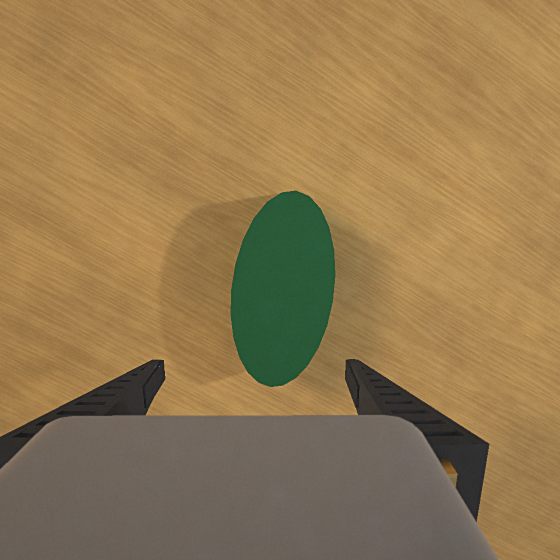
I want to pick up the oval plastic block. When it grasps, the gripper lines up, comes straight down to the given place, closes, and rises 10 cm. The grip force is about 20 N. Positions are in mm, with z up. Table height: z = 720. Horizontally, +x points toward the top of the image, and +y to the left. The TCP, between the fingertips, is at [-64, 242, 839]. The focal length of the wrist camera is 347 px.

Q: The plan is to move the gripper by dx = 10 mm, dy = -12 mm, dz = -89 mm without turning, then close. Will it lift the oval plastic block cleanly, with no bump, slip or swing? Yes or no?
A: Yes

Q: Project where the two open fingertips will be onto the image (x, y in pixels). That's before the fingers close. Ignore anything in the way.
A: [224, 291] and [339, 291]

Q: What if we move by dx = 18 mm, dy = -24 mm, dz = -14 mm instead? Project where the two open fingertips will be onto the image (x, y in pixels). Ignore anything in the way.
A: [224, 318] and [393, 318]

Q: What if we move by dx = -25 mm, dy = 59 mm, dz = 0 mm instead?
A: [35, 421] and [209, 421]

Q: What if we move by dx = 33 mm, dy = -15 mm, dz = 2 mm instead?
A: [193, 296] and [385, 296]

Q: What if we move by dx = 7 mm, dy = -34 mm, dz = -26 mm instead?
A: [248, 331] and [403, 330]
